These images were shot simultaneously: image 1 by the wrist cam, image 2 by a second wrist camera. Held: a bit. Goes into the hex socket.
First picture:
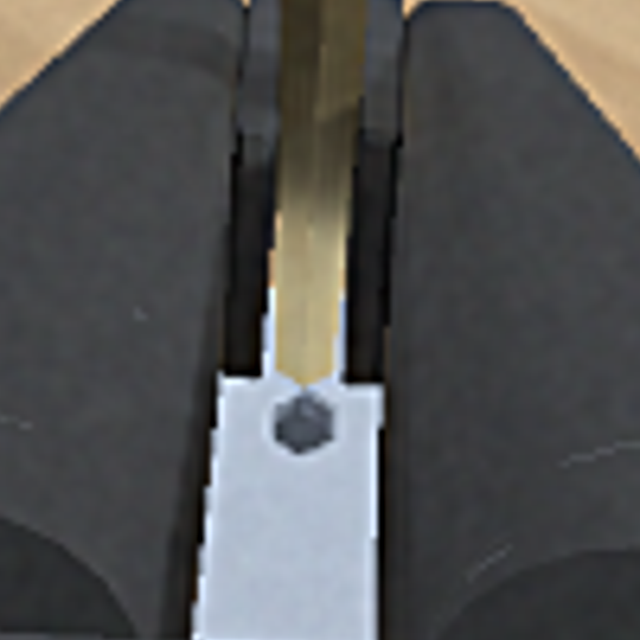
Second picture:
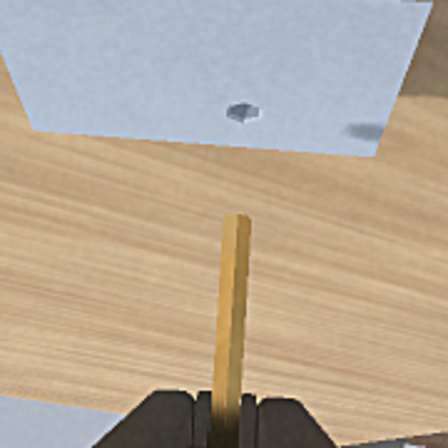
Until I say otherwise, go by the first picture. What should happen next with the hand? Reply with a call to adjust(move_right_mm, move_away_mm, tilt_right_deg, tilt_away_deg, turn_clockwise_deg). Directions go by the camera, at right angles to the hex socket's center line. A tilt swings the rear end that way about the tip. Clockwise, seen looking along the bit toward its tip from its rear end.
adjust(0.0, 0.0, 0, 0, 0)
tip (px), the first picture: (305, 356)
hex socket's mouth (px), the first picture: (301, 422)
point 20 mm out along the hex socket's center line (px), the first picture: (307, 331)
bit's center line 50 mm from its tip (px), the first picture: (323, 13)
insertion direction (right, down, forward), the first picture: [-0.05, 0.38, 0.93]
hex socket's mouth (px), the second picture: (244, 113)
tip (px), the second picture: (237, 218)
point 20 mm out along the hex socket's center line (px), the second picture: (235, 254)
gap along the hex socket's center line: 1.50 cm
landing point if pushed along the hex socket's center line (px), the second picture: (244, 113)
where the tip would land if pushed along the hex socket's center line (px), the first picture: (301, 422)
